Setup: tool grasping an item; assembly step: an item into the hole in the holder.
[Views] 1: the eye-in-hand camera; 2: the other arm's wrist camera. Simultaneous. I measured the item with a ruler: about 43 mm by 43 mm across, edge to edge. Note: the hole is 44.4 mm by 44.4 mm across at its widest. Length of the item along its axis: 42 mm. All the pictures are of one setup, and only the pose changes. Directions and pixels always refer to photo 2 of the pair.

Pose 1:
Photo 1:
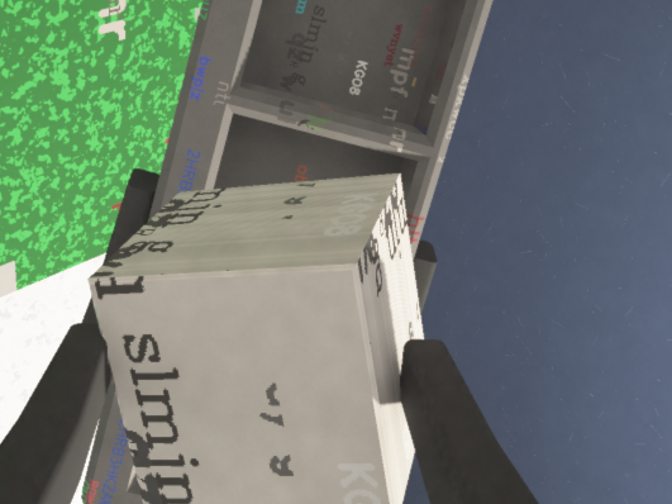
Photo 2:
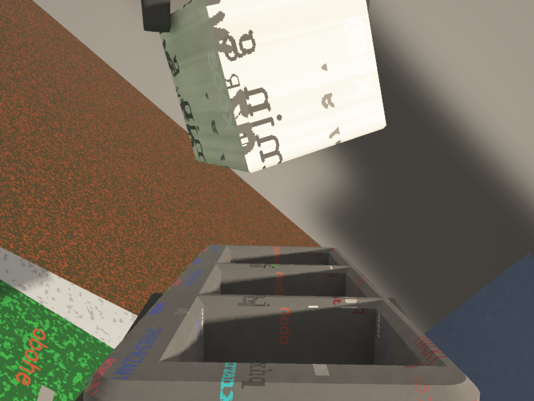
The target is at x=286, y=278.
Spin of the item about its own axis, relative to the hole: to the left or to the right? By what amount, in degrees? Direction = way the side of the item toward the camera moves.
24 degrees right

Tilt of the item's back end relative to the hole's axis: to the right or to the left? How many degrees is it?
15 degrees left

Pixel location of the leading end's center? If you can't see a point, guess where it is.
x=285, y=146

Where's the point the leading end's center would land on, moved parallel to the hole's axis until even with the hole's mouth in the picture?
x=281, y=279

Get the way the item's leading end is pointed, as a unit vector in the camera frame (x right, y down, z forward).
[0.23, 0.92, 0.33]

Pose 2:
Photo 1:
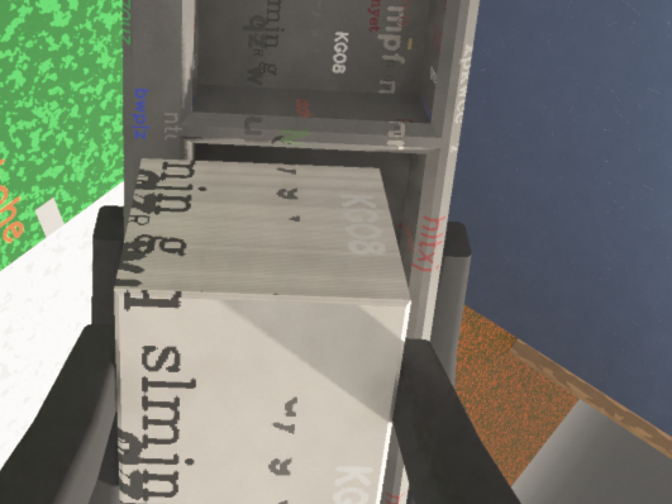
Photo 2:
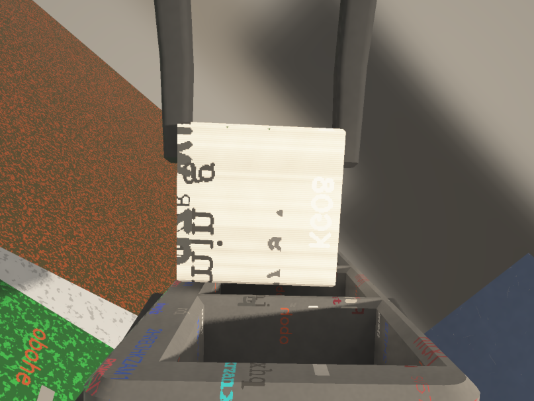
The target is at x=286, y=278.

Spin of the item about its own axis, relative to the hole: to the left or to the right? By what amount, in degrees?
0 degrees

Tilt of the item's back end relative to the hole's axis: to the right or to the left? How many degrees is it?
1 degree right

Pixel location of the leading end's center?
x=257, y=265

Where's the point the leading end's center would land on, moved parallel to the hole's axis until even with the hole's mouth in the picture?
x=257, y=277

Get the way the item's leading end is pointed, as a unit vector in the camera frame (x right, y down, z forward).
[-0.04, 0.98, 0.19]

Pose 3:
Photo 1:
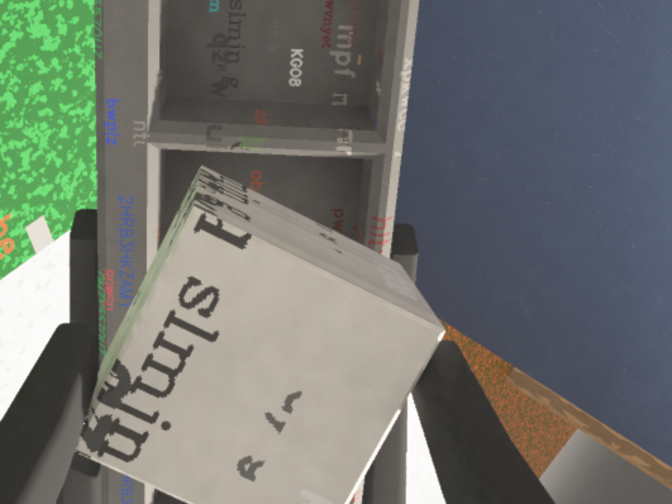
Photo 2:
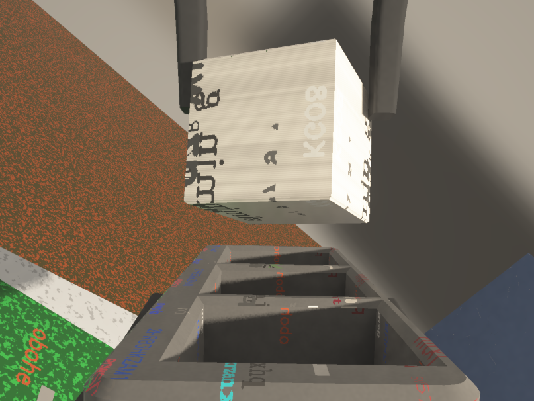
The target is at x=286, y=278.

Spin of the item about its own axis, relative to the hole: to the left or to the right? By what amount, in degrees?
24 degrees left

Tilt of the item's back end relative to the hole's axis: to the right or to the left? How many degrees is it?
1 degree right

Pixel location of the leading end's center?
x=283, y=214

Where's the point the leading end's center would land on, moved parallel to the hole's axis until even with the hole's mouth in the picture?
x=281, y=279

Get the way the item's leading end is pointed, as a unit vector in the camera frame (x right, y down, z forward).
[-0.04, 0.99, -0.11]

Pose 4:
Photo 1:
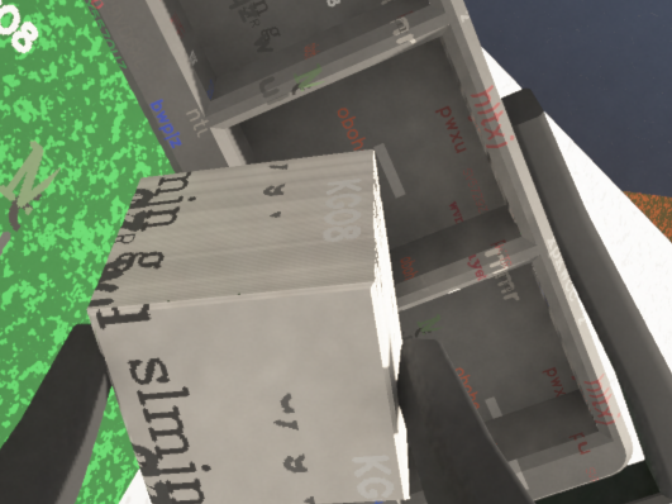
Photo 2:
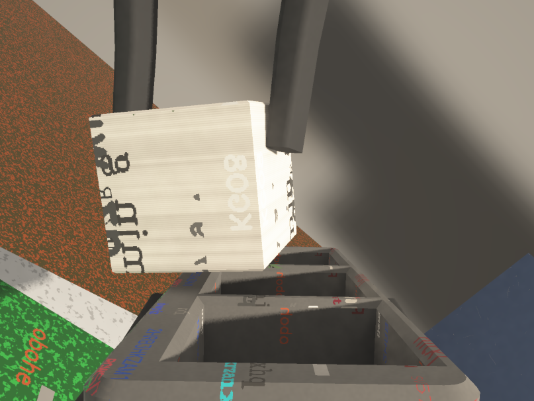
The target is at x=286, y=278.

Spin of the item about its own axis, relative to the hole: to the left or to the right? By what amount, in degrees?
15 degrees left

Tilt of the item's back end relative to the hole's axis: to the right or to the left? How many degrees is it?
6 degrees left

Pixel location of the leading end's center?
x=213, y=252

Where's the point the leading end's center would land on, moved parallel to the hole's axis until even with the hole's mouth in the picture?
x=213, y=278

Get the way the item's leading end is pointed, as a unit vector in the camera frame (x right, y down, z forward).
[0.08, 0.98, 0.21]
